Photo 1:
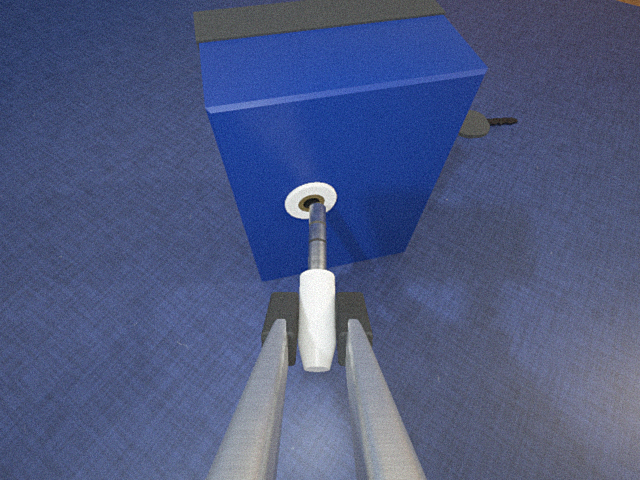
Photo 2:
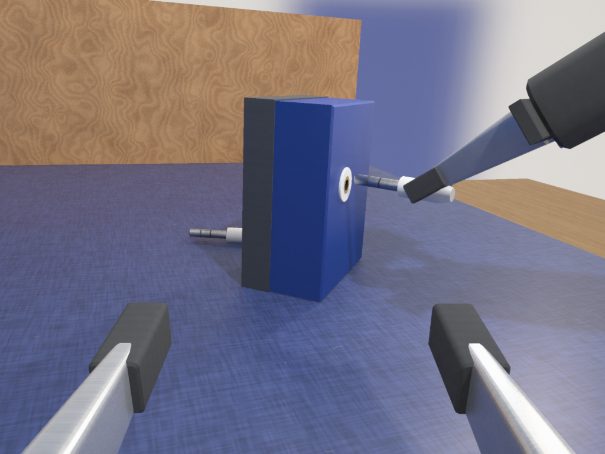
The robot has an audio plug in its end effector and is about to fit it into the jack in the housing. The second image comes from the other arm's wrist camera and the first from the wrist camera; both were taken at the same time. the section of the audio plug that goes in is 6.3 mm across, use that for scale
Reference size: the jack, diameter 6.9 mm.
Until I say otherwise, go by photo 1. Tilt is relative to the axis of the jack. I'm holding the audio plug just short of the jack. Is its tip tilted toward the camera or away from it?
Away from the camera.
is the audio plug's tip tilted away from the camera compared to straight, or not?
yes
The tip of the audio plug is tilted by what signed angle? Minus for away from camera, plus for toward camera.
-3°
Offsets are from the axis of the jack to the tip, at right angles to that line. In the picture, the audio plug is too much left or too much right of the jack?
Too much right
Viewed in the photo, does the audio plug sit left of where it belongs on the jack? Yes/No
No
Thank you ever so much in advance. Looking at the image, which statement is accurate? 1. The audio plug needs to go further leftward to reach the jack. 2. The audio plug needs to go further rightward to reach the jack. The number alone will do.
1
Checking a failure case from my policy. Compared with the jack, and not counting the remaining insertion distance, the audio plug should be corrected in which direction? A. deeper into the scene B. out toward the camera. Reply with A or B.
A
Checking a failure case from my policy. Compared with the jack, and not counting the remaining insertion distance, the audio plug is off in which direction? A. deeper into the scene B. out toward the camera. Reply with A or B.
B
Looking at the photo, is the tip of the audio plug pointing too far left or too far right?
It's pointing too far right.
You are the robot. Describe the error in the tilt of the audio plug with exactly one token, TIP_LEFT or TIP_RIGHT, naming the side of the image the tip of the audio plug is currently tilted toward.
TIP_RIGHT
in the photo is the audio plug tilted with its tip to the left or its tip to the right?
right
